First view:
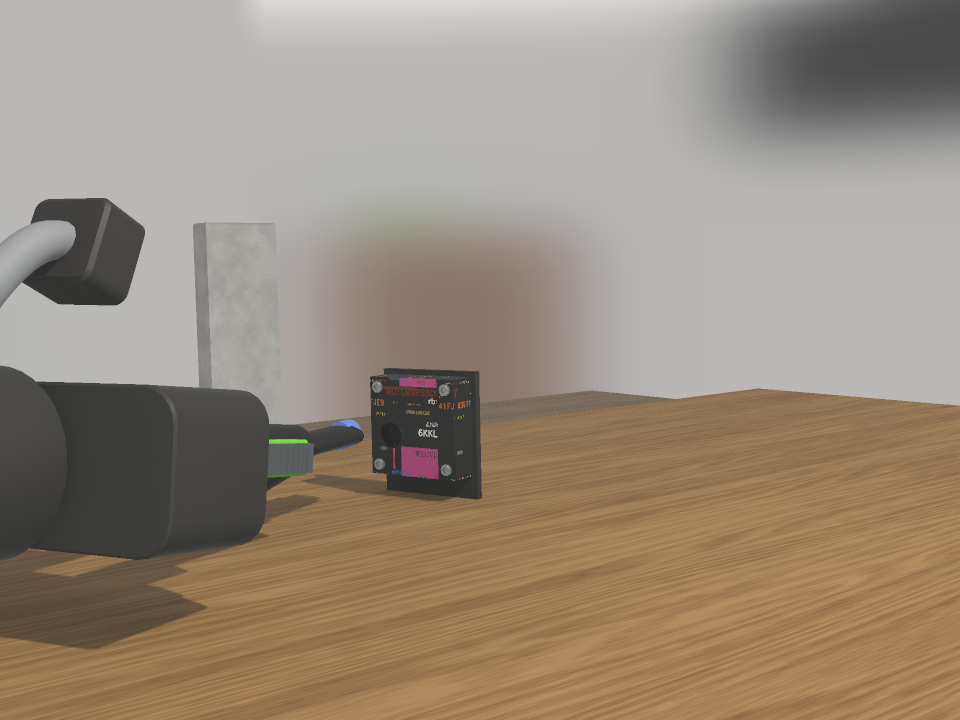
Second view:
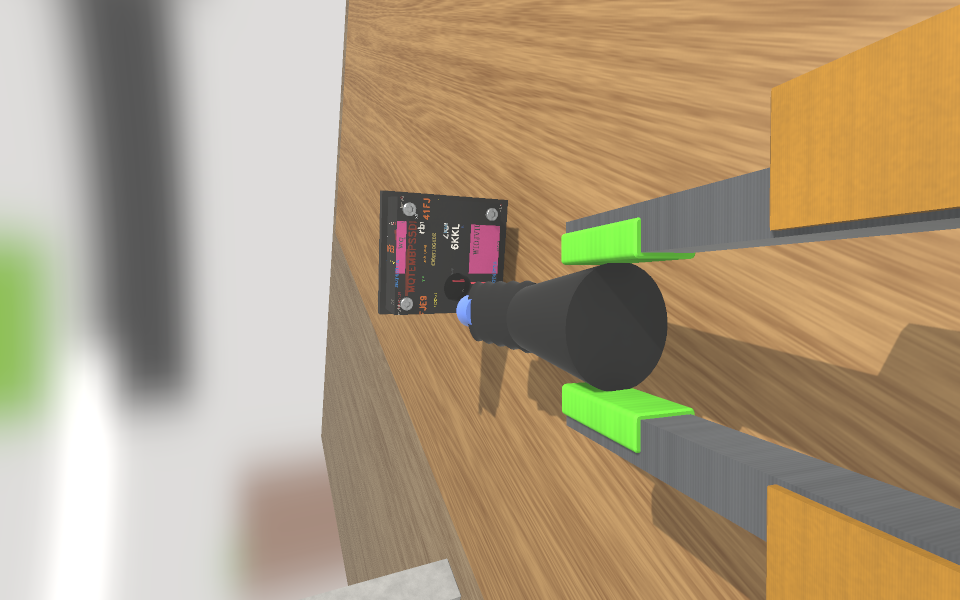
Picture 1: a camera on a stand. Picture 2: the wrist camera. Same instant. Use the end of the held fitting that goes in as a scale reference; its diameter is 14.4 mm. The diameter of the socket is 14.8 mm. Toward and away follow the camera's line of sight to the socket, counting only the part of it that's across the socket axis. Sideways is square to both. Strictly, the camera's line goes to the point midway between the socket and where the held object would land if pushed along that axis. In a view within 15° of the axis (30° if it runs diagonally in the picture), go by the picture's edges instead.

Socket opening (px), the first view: (390, 435)
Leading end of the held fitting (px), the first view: (350, 432)
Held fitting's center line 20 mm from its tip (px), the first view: (330, 438)
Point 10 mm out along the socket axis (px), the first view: (379, 437)
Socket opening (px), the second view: (457, 287)
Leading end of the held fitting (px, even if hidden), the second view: (470, 310)
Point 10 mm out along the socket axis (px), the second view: (465, 290)
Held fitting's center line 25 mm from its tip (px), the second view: (496, 313)
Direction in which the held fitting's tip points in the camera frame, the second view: [-0.43, -0.02, 0.90]
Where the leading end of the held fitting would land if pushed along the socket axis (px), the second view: (448, 300)
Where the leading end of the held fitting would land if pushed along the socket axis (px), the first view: (380, 426)
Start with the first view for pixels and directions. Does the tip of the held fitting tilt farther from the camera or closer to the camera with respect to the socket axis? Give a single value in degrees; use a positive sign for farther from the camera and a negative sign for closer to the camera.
8.5
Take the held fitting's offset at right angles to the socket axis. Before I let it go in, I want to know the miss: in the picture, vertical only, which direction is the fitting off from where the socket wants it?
Up
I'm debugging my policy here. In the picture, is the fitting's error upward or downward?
Upward
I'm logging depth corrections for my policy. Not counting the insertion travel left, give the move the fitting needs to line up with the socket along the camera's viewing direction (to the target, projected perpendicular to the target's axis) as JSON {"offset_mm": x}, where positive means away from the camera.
{"offset_mm": -5.1}
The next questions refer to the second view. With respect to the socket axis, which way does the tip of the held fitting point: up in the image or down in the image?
Down
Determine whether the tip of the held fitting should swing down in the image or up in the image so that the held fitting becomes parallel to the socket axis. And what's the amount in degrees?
7.9° up
